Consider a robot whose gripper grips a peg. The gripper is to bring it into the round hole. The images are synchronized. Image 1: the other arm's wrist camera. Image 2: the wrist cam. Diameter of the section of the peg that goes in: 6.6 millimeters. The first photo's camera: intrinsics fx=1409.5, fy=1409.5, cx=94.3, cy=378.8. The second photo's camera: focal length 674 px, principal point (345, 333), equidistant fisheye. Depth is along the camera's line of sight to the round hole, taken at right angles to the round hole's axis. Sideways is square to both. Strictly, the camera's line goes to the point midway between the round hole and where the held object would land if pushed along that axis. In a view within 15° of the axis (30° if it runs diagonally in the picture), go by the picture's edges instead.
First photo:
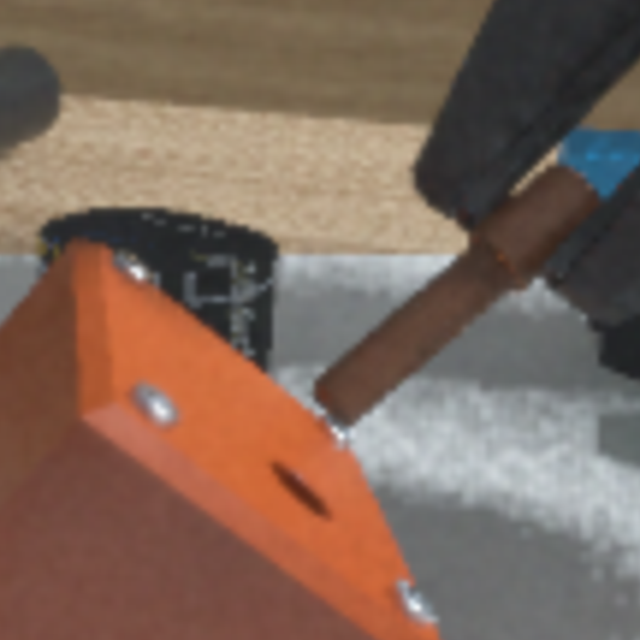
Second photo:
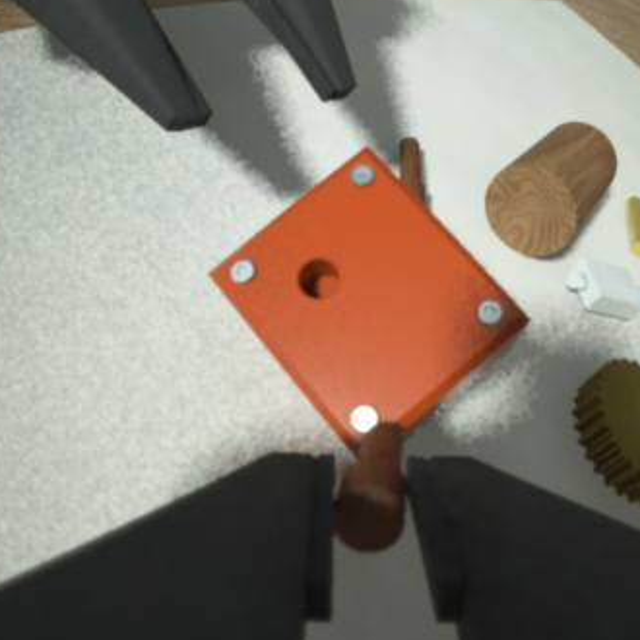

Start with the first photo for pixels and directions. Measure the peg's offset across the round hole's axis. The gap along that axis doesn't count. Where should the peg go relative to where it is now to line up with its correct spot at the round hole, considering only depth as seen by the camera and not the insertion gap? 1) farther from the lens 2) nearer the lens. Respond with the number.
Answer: 2

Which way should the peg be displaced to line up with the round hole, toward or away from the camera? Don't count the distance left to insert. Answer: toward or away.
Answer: toward

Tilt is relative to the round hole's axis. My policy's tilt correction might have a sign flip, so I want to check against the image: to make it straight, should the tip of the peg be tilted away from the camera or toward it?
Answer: The tip should be tilted away from the camera.

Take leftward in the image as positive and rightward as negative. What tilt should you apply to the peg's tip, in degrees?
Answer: -5°

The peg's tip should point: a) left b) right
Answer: b

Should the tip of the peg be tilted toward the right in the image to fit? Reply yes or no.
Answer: yes
